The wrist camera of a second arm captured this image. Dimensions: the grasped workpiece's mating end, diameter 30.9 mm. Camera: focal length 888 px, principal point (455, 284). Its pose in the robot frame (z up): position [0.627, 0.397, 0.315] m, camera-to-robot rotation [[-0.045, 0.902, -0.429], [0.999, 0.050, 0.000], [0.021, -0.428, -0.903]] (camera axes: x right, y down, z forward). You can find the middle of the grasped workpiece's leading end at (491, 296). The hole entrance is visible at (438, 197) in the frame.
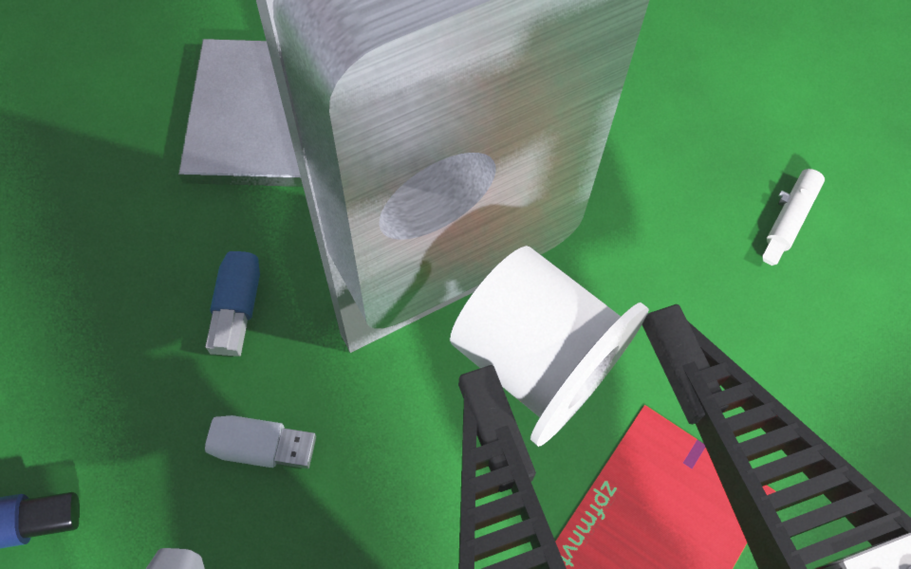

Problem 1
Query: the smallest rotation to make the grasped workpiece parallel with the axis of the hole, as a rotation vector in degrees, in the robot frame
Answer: [-1, 1, -20]

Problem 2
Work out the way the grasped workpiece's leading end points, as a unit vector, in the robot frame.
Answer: [-0.63, -0.78, -0.02]

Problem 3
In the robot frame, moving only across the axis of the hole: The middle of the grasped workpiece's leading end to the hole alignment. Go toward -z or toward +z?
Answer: +z

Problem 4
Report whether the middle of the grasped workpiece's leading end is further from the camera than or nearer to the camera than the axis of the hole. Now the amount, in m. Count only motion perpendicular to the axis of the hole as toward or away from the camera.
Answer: 0.0173 m further

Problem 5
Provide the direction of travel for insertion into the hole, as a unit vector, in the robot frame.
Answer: [-0.85, -0.52, 0.00]

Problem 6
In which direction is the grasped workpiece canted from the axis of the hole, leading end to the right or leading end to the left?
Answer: left
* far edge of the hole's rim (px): (453, 221)
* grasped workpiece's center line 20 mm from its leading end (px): (554, 346)
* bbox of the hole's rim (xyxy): [379, 152, 495, 239]
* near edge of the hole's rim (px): (421, 170)
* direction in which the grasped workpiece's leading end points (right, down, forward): [-0.75, -0.60, 0.29]

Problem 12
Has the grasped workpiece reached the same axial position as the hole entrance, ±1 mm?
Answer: no
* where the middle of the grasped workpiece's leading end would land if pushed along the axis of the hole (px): (448, 227)
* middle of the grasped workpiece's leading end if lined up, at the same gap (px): (484, 271)
